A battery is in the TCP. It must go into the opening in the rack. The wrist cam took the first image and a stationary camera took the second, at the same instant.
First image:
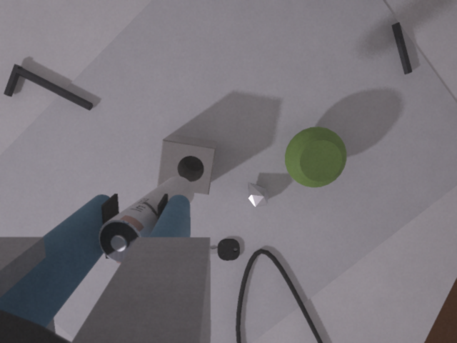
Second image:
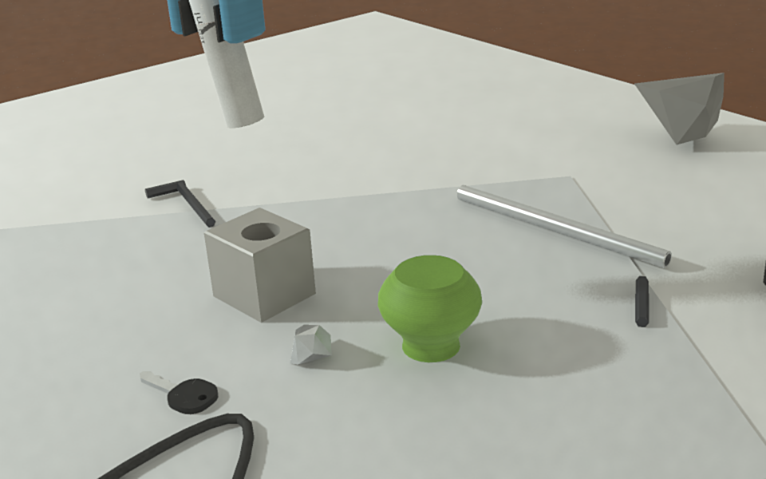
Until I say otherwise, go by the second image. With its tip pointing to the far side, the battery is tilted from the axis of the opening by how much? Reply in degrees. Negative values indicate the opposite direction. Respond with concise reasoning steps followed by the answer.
If it were straight, the battery would be seen about 70° from end-on
It's seen about 78° from end-on
Its rear end leans 78 - 70 = 8° to the far side, so its tip points to the near side
Final answer: -8
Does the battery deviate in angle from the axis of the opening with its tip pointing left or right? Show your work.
Tip at x=245, y=122
50 mm back along its center line: x=215, y=16
If it were straight, that would be at x=233, y=16
The difference has a component of 17.9 px left
At about 2.26 px/mm, that's 17.9 / 2.26 = 7.9 mm
Its rear end leans asin(7.9 / 50) = 9° that way, so its tip points right
Final answer: right
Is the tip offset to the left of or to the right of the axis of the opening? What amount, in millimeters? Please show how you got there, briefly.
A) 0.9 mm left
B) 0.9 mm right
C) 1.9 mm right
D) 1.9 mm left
Tip at x=245, y=122, opening at x=260, y=231
Gap along the axis ≈ 57.8 mm
Pushed straight in, it lands at x=259, y=231
Its miss has a component of 1.8 px left
Scale that way ≈ 2.03 px/mm
Offset = 1.8 / 2.03 = 0.9 mm
Final answer: A
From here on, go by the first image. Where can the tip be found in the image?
x=179, y=191
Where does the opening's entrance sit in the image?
x=190, y=168
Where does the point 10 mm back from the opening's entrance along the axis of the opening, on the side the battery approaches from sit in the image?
x=189, y=171
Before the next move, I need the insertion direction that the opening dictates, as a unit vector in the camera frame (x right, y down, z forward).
[-0.01, -0.22, 0.98]
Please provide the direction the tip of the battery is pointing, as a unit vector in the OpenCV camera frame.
[0.20, -0.23, 0.95]
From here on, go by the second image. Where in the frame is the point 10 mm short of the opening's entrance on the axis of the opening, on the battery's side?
x=258, y=213
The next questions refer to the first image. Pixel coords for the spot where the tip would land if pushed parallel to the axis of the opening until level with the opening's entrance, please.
x=189, y=169
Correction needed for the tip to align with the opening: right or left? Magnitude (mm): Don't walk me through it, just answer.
0.8 mm right
